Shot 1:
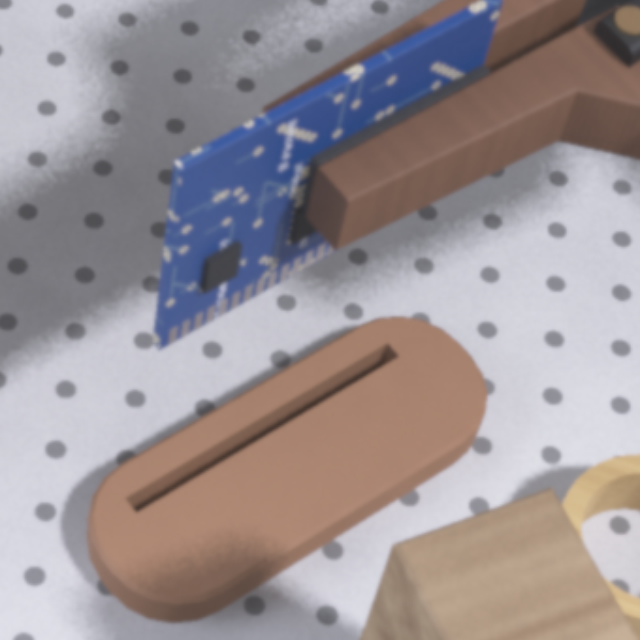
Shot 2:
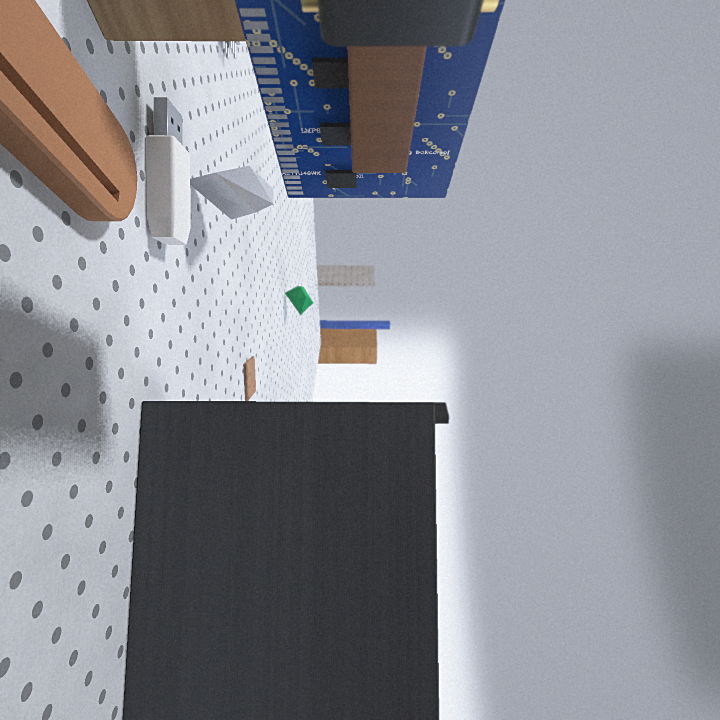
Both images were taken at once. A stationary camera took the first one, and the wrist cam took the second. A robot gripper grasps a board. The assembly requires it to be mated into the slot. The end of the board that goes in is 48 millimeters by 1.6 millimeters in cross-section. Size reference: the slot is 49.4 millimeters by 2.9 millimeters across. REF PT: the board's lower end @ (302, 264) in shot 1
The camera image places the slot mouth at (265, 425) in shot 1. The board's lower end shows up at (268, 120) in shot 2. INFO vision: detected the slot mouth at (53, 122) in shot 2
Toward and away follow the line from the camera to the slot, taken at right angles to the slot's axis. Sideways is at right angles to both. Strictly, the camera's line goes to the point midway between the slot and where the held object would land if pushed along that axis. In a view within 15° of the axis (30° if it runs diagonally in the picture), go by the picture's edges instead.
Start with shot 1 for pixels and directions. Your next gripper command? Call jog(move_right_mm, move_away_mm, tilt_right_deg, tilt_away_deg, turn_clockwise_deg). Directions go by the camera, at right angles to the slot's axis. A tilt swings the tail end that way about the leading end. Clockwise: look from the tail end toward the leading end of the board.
jog(-0.4, -0.4, 0, 0, 0)
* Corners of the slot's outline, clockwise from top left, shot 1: (124, 498), (387, 342), (399, 356), (136, 513)
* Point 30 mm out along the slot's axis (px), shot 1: (289, 314)
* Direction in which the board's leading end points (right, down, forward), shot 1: [-0.09, 0.50, 0.86]
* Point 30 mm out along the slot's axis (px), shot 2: (209, 123)
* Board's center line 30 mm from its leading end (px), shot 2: (424, 120)
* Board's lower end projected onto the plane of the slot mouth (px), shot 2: (51, 119)
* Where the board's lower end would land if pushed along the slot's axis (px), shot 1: (269, 423)
